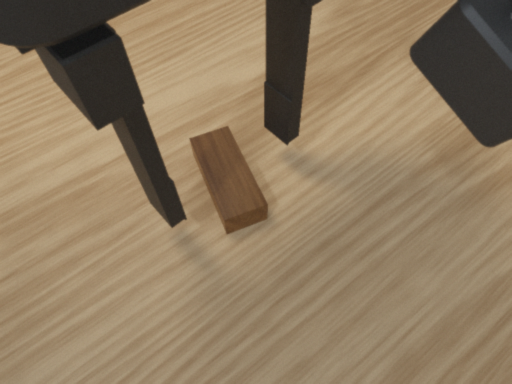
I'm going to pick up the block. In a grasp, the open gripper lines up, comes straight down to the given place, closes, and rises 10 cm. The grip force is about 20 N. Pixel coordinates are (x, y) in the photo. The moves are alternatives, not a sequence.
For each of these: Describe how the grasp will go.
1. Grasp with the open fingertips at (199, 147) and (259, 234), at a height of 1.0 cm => A finger hits the block on the way in.
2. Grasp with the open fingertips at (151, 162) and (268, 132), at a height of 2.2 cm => The fingers miss it, and close on air.
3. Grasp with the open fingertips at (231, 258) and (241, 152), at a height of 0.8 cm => A finger hits the block on the way in.
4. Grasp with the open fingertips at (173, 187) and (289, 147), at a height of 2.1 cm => The fingers miss it, and close on air.
